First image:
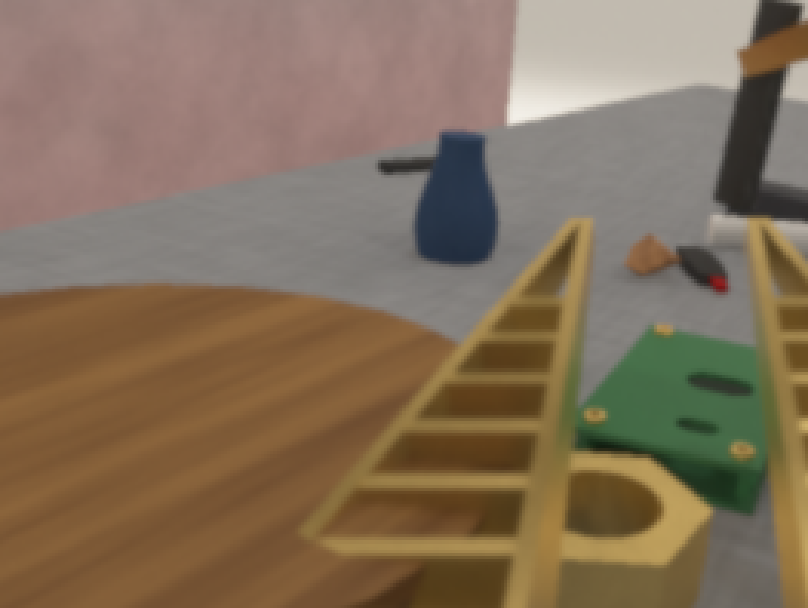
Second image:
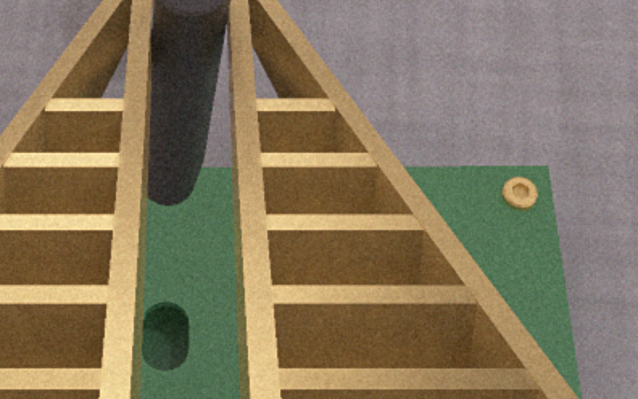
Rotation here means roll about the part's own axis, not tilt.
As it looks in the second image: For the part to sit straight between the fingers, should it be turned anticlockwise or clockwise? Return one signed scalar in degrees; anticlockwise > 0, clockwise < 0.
18
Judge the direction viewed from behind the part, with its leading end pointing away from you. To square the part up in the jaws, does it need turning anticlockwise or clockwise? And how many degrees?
anticlockwise, 18°
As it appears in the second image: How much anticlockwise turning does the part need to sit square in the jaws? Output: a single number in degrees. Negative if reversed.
18
